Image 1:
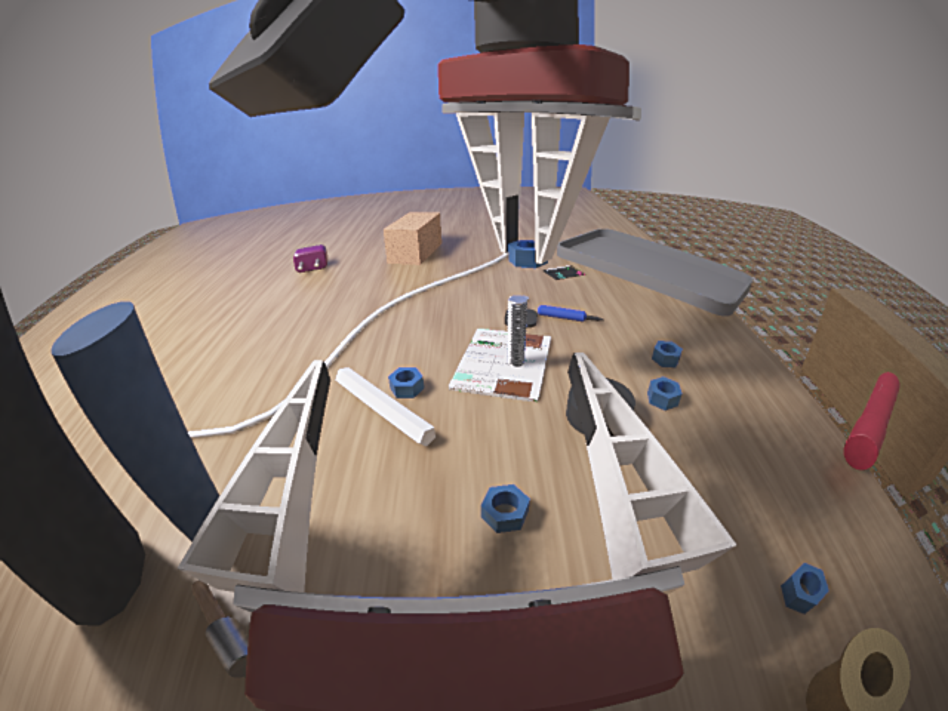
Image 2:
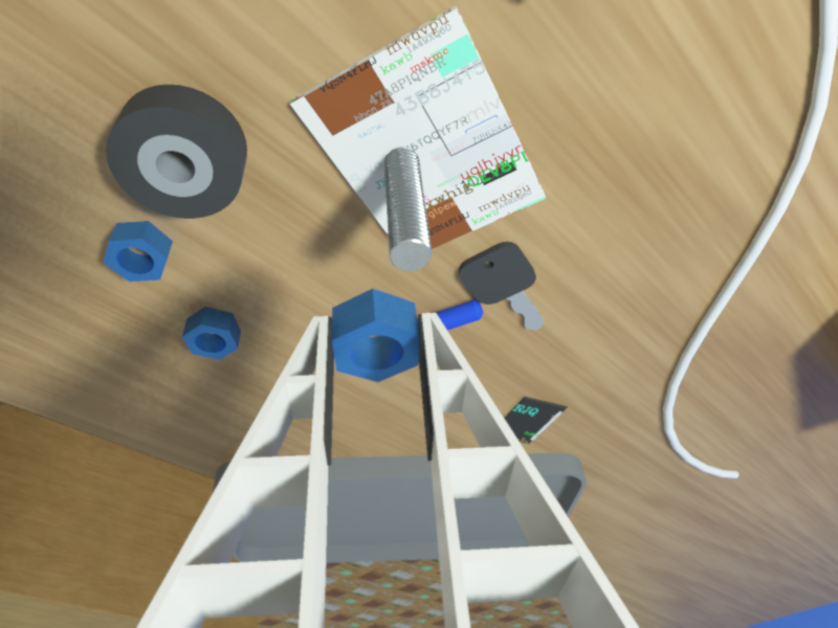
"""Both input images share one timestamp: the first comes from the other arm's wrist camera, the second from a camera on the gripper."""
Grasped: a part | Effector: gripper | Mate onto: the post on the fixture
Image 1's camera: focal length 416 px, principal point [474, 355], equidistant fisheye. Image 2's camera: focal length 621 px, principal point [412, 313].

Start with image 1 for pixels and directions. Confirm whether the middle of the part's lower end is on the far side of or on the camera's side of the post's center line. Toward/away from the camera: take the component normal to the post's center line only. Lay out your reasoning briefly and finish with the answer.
Image 1: leading end at [528, 262], post at [518, 299]
Image 2: leading end at [374, 320], post at [410, 256]
Let g be the gap along the axis, d the offset away from image 1's camera, and s the offset to the right in image 1
s ≈ 5.3 mm
In image 1 it looks 20.7 mm out along the axis: 0.9 g + 0.44 d - 0.01 s = 20.7
In image 2 it looks -10.0 mm across the axis (right is positive): 0.54 d - 0.84 s = -10.0
Solving: g = 28.1 mm, d = -10.3 mm
Answer: camera's side
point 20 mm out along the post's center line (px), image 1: [518, 268]
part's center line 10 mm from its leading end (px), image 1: [528, 245]
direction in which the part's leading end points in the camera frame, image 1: [0.04, 0.85, 0.53]
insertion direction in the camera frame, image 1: [0.03, 0.83, 0.56]
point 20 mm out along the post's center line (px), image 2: [415, 308]
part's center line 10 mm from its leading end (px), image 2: [376, 352]
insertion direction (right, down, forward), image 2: [-0.06, -0.72, 0.69]
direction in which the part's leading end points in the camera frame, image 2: [-0.09, -0.73, 0.68]
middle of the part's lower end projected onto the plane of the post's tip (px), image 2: [372, 244]
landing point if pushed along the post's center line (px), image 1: [526, 307]
